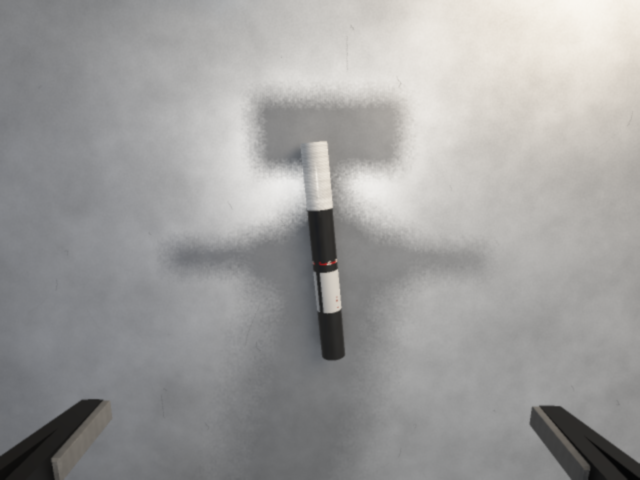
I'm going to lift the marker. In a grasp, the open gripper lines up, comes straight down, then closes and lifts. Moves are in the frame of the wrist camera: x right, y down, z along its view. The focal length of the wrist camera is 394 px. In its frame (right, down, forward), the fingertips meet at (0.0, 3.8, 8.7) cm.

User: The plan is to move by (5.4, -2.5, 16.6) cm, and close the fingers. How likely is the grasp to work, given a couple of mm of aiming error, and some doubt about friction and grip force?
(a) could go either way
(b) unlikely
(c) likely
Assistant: b

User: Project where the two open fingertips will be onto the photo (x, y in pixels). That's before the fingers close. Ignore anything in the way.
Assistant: (332, 258) and (476, 260)

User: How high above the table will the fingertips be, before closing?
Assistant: 0.7 cm

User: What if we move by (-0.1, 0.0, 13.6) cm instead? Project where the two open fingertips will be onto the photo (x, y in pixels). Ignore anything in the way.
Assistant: (237, 305) and (400, 307)

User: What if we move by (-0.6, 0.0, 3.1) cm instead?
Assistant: (147, 365) and (455, 369)

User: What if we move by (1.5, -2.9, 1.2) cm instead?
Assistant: (198, 272) and (563, 276)

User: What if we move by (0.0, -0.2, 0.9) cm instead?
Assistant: (131, 384) and (510, 390)
